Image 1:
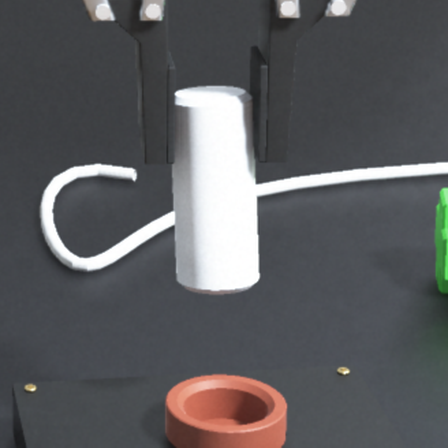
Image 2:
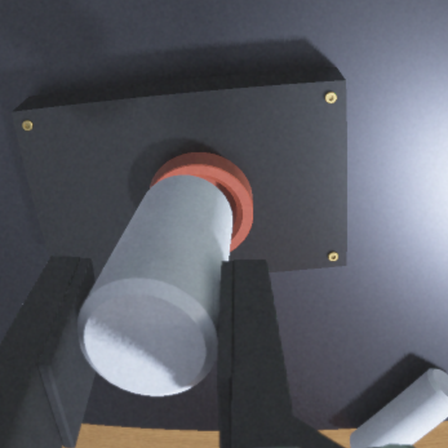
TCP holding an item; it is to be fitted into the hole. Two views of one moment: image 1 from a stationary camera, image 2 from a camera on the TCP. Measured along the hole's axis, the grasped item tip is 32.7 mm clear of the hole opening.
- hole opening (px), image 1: x=225, y=402
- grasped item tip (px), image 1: x=217, y=284
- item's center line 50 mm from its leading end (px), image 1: x=211, y=131
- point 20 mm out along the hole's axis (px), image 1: x=226, y=344
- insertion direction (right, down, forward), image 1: [0.03, 0.96, 0.28]
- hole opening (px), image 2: x=198, y=214
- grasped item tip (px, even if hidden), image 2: x=186, y=217
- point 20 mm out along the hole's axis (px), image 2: x=194, y=245
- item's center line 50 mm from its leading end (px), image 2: x=155, y=311
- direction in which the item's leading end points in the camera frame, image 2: [0.04, -0.29, 0.96]
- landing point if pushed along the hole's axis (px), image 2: x=194, y=168
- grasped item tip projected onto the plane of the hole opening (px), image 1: x=216, y=376
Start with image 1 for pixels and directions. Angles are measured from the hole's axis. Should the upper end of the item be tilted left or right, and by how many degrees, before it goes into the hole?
Right, 3 degrees
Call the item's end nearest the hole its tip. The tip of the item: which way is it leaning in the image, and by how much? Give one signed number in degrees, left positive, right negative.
-3°
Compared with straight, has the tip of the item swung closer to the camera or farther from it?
closer
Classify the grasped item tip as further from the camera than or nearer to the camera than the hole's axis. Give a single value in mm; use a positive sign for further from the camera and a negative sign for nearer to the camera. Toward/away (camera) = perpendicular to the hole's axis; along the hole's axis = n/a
17.2
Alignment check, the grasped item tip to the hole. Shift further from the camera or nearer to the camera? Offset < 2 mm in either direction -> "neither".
nearer
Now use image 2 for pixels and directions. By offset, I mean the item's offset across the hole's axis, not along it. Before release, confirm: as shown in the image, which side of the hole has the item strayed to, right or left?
Left
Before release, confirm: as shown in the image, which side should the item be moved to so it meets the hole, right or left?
Right
